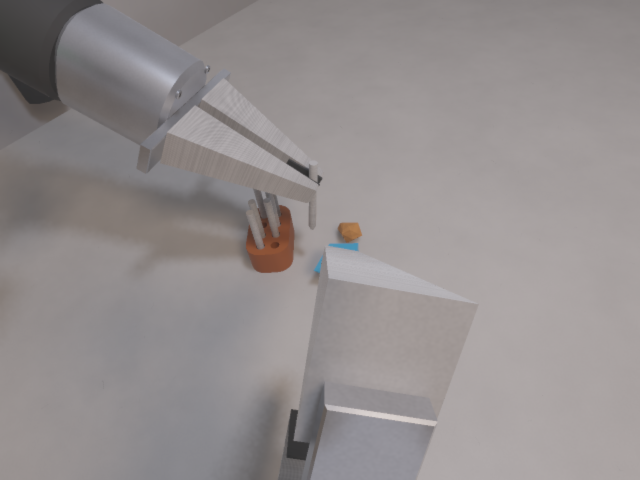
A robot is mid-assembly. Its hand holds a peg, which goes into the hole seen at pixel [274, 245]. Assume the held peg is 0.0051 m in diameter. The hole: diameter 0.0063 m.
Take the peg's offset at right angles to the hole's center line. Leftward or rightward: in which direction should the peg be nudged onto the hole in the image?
Leftward

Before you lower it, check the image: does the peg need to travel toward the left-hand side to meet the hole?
Yes

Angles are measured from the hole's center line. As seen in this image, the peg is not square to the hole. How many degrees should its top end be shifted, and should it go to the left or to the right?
8 degrees, to the left

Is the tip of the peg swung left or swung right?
It's swung left.

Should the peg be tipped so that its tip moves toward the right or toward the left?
Its tip should move toward the right.
